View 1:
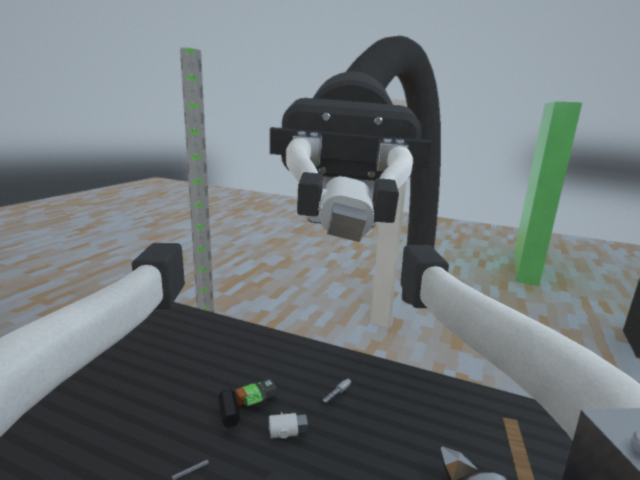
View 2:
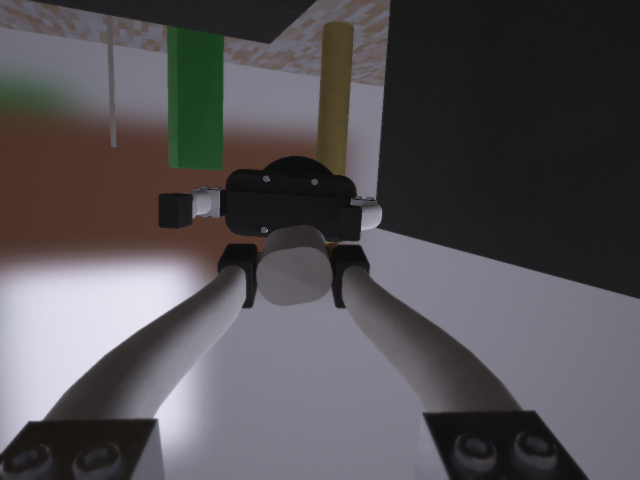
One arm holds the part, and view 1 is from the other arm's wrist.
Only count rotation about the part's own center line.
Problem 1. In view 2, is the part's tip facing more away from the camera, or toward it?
away

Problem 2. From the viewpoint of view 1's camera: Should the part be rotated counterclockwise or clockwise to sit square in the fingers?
counterclockwise

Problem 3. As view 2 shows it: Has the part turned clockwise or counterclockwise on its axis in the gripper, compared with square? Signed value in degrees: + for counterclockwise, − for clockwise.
+10

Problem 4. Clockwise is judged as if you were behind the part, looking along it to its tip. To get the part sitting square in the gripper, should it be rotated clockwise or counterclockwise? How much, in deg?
10 degrees clockwise

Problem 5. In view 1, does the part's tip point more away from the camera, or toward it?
toward

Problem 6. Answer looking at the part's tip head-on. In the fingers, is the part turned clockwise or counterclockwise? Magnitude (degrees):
10 degrees clockwise
